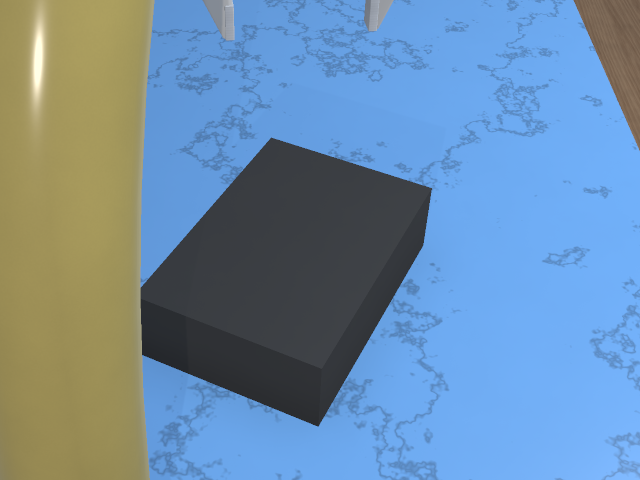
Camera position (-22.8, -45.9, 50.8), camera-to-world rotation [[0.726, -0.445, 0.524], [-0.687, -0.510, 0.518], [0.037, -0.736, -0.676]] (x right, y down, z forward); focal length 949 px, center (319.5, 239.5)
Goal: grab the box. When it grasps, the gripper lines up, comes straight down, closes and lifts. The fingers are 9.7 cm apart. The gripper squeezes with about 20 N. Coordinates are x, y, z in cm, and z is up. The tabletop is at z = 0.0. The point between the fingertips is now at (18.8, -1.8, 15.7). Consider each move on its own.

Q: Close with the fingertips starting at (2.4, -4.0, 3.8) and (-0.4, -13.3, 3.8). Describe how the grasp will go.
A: It slips out as the fingers close.

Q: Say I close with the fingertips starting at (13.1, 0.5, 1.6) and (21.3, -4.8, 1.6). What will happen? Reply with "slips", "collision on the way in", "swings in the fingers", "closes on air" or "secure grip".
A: slips

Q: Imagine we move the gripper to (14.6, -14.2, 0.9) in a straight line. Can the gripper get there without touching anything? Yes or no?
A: No

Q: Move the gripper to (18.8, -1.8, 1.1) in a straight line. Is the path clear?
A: Yes

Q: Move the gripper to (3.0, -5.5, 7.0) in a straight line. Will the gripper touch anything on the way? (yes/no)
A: no
